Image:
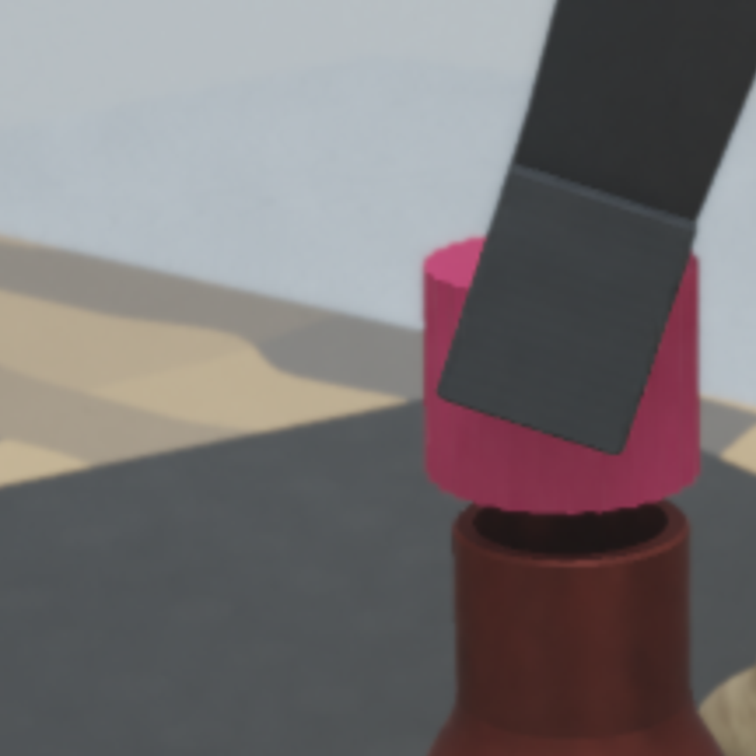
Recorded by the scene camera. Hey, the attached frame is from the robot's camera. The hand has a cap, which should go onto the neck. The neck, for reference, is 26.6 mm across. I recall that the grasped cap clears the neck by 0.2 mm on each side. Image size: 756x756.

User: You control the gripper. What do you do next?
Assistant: Move the cap 0.8 mm right and 5.3 mm toward the camera. Then guide it straight on.
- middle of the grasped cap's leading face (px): (562, 466)
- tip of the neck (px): (570, 520)
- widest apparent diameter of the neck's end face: 229 px
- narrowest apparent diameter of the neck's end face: 78 px
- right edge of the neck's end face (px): (685, 518)
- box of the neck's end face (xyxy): [456, 482, 685, 560]
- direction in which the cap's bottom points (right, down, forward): [0.02, 0.98, 0.18]
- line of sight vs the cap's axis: 71 degrees
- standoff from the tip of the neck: 4.4 mm
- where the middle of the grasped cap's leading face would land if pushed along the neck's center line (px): (563, 504)
